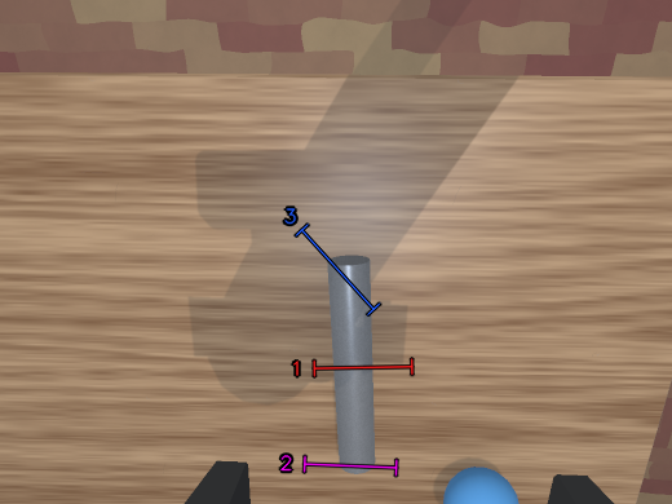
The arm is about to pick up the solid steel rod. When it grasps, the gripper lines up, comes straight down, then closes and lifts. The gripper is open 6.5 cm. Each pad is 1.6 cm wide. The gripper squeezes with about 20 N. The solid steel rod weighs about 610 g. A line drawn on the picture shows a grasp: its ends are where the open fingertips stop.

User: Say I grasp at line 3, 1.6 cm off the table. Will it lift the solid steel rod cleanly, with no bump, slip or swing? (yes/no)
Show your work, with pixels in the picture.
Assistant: Open fingertips: (301, 230) and (373, 309)
Way in: a finger hits the solid steel rod at (364, 321).
Answer: no
